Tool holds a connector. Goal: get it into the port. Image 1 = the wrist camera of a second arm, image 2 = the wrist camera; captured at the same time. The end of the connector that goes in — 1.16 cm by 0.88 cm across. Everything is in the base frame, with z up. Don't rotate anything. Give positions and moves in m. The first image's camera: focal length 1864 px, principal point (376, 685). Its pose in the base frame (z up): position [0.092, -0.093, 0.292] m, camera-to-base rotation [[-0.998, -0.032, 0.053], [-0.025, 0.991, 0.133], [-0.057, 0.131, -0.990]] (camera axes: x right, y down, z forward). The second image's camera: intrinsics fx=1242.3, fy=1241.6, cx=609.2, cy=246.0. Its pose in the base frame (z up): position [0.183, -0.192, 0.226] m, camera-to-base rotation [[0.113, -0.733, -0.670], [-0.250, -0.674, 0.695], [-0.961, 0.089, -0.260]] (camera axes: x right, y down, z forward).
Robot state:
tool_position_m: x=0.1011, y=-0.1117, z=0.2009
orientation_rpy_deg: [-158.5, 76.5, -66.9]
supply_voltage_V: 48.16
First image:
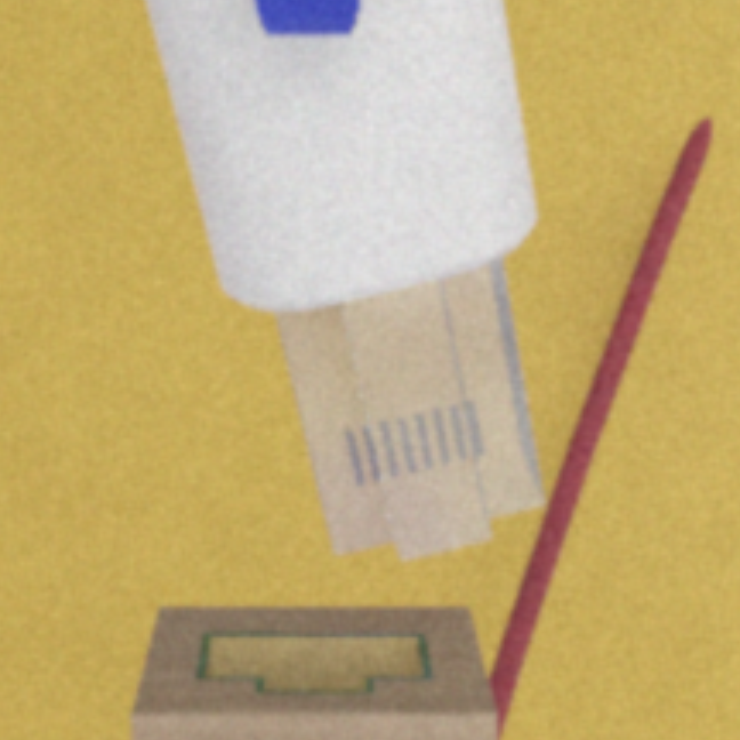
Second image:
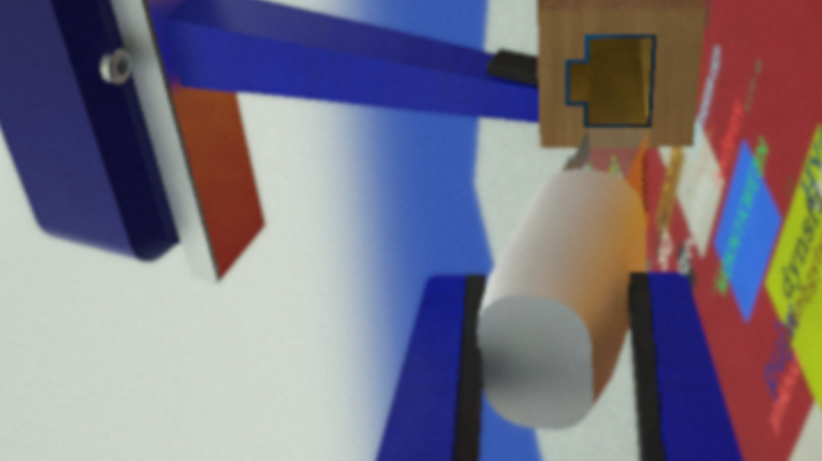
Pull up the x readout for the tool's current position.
0.1011 m
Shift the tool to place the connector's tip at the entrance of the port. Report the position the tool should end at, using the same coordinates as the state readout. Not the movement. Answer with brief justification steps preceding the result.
Now at x=0.1011, y=-0.1117, z=0.2009
Move by x=0.0064, y=0.0088, z=-0.0015
x: 0.1011 + 0.0064 = 0.1075
y: -0.1117 + 0.0088 = -0.1029
z: 0.2009 - 0.0015 = 0.1994
Answer: x=0.1075, y=-0.1029, z=0.1994
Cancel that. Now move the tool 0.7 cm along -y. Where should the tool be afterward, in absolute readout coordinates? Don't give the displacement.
x=0.1011, y=-0.1187, z=0.2009
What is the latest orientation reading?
[-158.5, 76.5, -66.9]
